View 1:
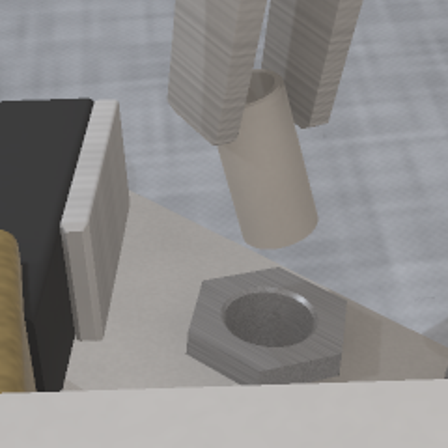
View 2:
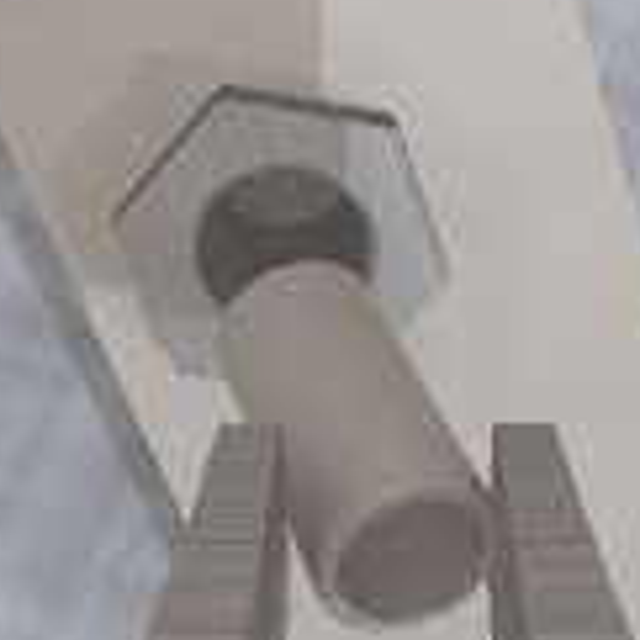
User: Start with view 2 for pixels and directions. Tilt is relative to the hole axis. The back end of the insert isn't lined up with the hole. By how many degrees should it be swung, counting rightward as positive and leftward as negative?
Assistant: -15.2°
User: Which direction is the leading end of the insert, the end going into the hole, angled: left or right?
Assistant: left
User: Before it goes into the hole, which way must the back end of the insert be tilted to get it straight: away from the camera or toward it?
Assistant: The back end must be tilted 10.4° toward the camera.
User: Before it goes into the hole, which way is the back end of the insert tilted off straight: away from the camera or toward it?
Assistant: The back end is tilted 10.4° away from the camera.
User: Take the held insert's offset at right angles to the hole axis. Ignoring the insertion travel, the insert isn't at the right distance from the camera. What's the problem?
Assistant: It's too close to the camera.
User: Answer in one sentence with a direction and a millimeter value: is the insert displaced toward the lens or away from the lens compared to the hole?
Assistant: It is displaced 1.4 mm toward the lens.
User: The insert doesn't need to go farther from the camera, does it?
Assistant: Yes, it does.
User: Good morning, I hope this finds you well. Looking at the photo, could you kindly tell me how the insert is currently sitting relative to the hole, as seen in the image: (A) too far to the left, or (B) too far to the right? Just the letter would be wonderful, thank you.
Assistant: B
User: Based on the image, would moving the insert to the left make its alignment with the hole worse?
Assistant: No
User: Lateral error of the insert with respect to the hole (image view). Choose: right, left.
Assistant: Right
